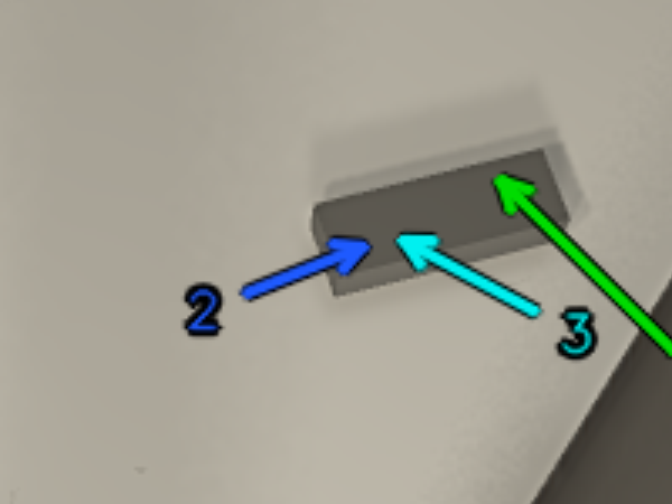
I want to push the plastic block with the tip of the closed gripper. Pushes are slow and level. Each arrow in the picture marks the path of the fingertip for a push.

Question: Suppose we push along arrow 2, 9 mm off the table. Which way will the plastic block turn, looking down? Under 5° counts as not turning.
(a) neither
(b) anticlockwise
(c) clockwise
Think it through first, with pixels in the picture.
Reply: The push goes from (247, 293) to (363, 246).
In the picture, it goes mostly right.
The center of mass is at (438, 222). Projected to the push's height, it's at (439, 218).
The push's line passes through the center of mass.
Pushing right, through the center of mass, slides it with almost no turn.
Answer: a
